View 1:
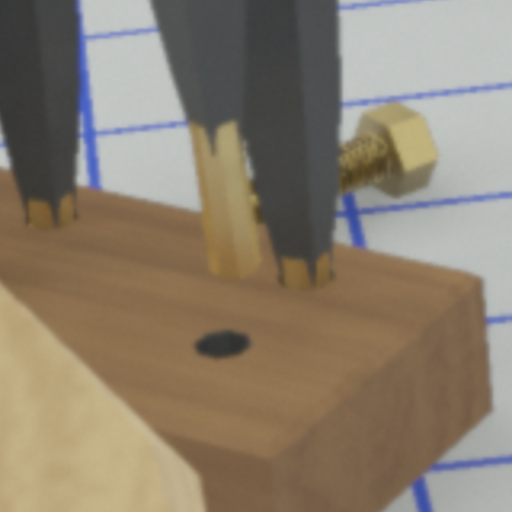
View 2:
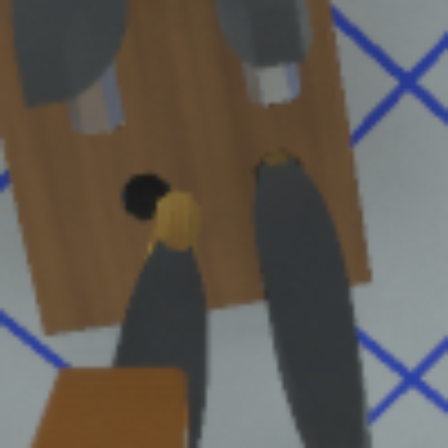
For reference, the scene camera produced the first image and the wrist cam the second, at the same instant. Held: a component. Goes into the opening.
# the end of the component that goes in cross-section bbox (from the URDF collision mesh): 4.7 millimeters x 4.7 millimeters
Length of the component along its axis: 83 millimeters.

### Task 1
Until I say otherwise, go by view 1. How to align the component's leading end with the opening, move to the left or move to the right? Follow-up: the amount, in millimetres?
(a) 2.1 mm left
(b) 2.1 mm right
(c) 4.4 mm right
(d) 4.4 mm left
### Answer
a

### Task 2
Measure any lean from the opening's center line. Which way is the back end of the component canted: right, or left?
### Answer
It's canted left.

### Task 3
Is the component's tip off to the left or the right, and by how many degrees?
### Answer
The right, 2°

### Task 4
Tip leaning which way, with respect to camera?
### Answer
Away from the camera.

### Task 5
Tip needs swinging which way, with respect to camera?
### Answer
Toward the camera.
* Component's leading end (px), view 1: (235, 267)
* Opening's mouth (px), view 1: (222, 344)
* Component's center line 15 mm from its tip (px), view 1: (216, 136)
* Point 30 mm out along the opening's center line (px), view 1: (193, 72)
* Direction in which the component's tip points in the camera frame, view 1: [0.16, 0.88, 0.44]
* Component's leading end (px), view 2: (177, 211)
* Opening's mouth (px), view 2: (146, 197)
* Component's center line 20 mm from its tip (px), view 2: (167, 281)
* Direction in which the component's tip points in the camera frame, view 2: [0.00, -0.18, 0.98]
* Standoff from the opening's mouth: 6.9 mm
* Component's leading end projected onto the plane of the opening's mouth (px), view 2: (177, 191)
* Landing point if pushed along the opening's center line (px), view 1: (242, 328)
